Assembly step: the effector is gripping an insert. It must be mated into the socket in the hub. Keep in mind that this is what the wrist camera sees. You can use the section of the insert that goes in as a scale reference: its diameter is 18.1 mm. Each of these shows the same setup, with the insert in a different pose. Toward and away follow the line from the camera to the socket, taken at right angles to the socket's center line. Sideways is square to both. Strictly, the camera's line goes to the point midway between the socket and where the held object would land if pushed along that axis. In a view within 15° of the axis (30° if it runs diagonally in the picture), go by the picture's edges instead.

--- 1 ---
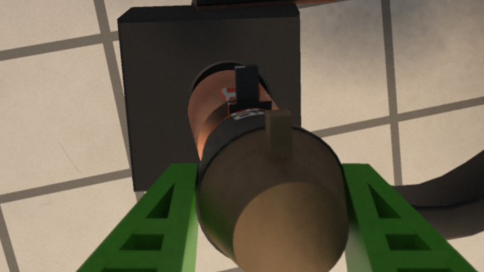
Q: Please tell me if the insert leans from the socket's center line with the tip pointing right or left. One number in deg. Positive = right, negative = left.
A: -10
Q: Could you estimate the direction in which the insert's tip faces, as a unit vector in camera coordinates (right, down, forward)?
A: [-0.17, -0.29, 0.94]

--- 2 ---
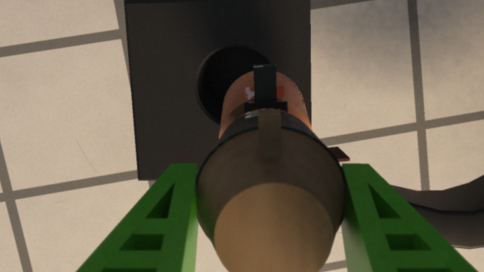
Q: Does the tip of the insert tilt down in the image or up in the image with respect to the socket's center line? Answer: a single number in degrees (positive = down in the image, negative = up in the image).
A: -3
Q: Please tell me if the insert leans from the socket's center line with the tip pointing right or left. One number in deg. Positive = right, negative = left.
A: -4
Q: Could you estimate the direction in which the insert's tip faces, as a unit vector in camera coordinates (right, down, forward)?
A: [0.00, -0.30, 0.95]

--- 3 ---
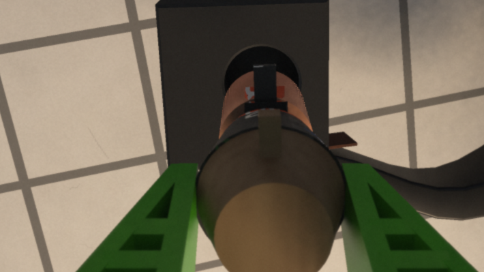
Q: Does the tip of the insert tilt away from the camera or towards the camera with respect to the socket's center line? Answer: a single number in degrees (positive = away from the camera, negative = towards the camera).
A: 0
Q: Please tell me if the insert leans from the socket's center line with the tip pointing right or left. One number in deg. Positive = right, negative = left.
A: 0
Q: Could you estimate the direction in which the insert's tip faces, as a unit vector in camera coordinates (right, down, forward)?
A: [0.00, -0.30, 0.95]

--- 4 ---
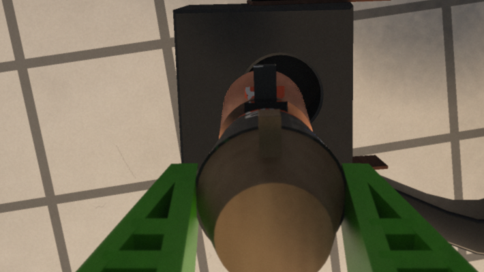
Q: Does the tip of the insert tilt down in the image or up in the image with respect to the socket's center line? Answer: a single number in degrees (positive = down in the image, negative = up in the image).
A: -4
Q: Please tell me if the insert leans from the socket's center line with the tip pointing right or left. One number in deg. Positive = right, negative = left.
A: -6
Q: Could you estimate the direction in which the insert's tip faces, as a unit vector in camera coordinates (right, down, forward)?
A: [0.00, -0.30, 0.95]

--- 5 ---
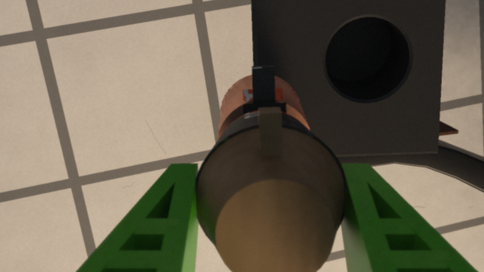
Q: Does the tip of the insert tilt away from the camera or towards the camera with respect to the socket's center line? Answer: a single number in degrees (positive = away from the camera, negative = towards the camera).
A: 0
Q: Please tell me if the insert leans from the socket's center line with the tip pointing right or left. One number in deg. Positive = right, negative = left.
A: 0
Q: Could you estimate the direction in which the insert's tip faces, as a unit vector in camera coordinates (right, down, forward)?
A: [-0.01, -0.28, 0.96]

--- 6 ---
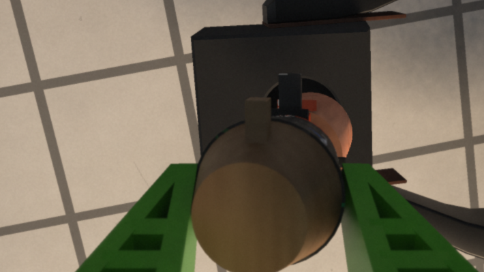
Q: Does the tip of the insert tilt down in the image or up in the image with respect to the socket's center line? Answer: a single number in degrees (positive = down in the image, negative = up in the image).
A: 4
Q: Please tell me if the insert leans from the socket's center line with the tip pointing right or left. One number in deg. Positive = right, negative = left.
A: 8
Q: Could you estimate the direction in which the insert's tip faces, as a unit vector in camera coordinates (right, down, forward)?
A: [0.24, -0.17, 0.96]

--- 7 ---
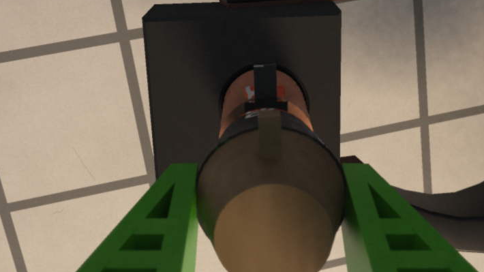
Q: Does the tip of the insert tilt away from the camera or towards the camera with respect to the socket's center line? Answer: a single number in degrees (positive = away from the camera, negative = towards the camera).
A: 0
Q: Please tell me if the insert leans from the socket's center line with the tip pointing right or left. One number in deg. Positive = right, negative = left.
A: 0
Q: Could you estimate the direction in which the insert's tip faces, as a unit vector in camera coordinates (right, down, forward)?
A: [0.00, -0.31, 0.95]

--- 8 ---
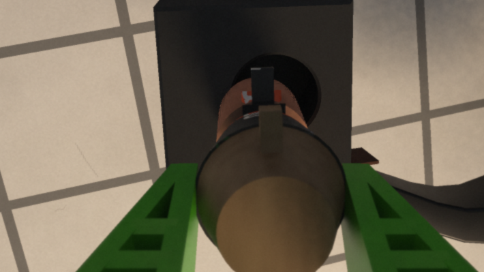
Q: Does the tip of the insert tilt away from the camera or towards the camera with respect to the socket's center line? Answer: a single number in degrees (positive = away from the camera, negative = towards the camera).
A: 2
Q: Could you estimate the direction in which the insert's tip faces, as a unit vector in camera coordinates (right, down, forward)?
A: [-0.02, -0.26, 0.97]
